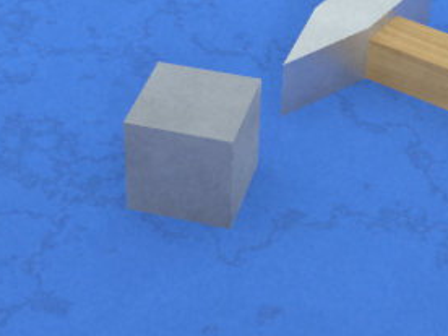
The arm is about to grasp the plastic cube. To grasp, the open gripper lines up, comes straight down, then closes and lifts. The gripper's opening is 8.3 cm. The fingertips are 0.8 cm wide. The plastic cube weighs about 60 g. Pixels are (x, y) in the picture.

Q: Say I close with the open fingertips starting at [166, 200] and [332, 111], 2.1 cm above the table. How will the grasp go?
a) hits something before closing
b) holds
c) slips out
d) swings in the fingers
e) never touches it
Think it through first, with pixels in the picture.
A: Way in: clear.
The fingers overlap it by 2.0 cm from their tips.
They meet a corner or a slope.
That's too steep for friction to hold.
Answer: c
